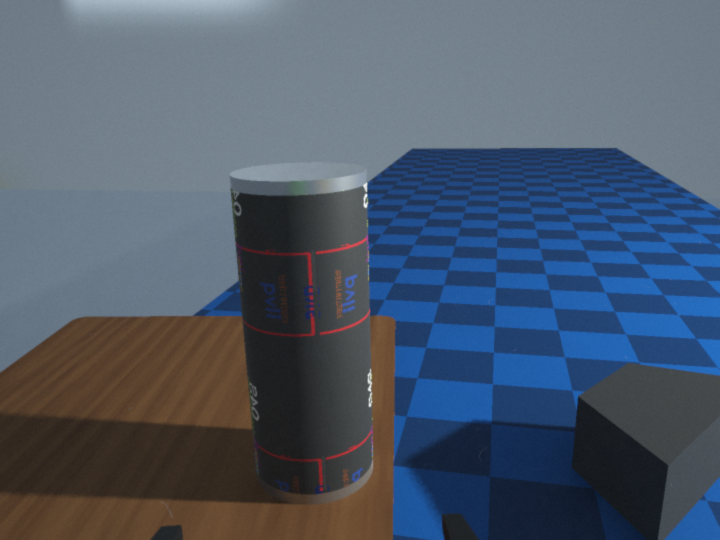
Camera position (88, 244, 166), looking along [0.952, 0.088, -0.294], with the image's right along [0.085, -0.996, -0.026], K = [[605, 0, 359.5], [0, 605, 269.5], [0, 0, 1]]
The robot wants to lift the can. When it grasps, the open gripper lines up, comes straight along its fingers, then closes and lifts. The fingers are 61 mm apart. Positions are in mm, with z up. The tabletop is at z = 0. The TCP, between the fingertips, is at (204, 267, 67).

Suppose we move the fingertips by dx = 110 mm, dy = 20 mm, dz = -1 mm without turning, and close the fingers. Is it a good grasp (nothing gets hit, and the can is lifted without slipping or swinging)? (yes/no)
yes

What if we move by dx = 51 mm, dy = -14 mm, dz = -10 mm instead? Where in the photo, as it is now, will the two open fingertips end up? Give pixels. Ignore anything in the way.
(287, 444) and (478, 436)
